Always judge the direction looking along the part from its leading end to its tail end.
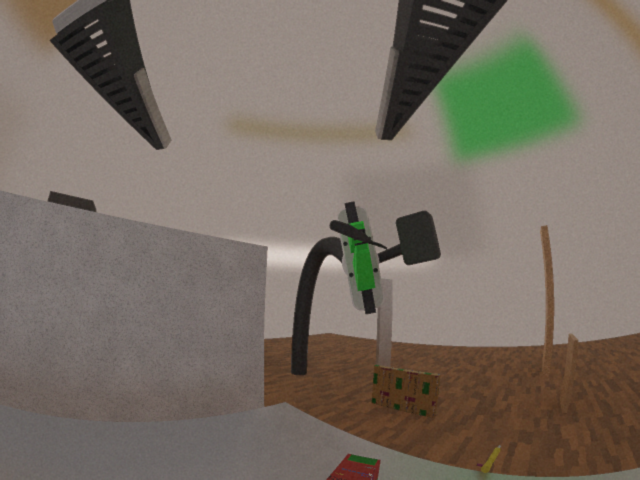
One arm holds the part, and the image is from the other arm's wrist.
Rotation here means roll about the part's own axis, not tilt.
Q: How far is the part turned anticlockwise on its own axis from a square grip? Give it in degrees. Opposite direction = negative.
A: -31

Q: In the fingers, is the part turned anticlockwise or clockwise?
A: Clockwise
